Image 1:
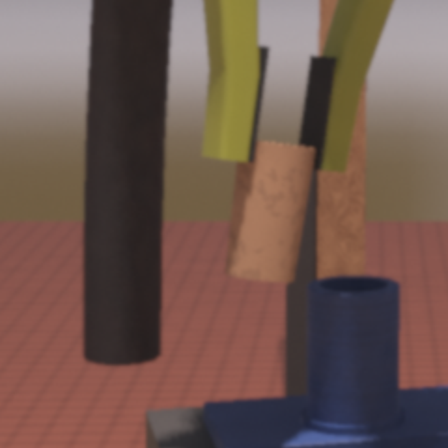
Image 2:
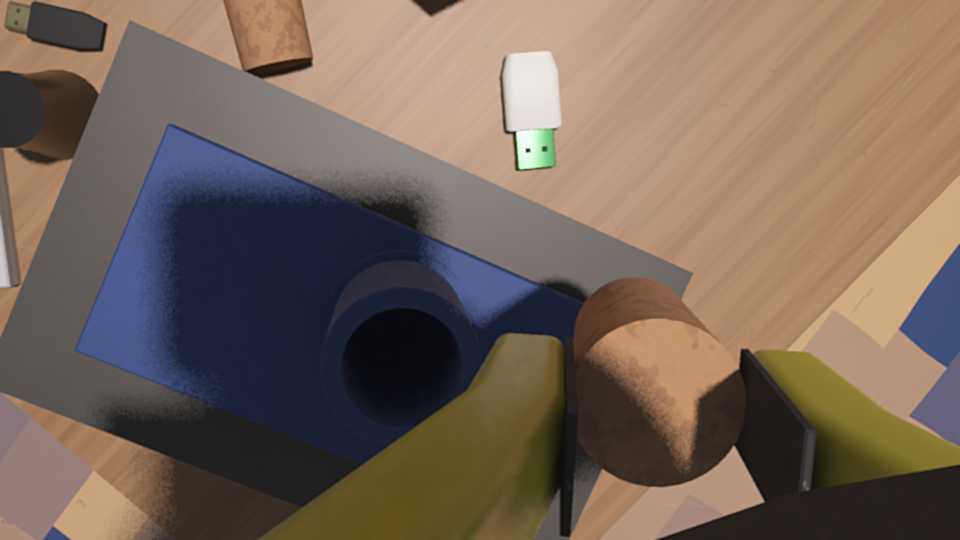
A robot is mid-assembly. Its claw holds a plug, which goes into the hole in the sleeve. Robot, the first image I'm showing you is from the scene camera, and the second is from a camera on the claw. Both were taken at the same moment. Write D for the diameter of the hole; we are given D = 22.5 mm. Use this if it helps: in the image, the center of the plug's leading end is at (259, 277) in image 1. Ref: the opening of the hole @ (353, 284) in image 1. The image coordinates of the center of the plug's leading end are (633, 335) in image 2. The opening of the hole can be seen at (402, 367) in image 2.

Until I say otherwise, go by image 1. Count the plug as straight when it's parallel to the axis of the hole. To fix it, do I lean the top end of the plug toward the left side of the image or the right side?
Left side
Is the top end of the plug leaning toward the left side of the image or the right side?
Right side
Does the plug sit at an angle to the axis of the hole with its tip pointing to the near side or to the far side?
near side
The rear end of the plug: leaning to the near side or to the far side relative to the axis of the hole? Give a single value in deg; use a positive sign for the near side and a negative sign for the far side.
-7
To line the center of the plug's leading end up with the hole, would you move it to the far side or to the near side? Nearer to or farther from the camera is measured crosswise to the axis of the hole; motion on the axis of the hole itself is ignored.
far side
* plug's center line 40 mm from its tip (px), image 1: (277, 148)
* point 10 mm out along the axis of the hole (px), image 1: (354, 254)
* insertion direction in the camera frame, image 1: [-0.01, 1.00, 0.07]
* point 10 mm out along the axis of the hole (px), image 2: (403, 381)
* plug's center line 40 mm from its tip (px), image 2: (656, 401)
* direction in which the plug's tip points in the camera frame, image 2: [0.08, -0.16, 0.98]
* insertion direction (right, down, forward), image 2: [-0.10, -0.13, 0.99]
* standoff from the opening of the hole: 8.9 mm
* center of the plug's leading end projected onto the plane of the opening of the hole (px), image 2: (621, 326)
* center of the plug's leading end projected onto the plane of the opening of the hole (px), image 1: (259, 305)
